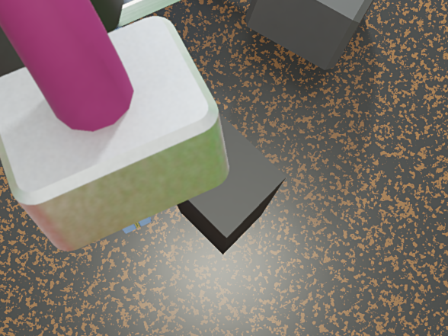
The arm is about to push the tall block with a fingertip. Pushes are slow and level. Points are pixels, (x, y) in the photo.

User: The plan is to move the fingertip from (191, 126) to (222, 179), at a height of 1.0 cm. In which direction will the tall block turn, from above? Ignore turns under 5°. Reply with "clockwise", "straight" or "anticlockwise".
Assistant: clockwise

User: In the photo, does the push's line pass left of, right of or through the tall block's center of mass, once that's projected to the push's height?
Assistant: Right of it

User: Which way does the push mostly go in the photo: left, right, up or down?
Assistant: down
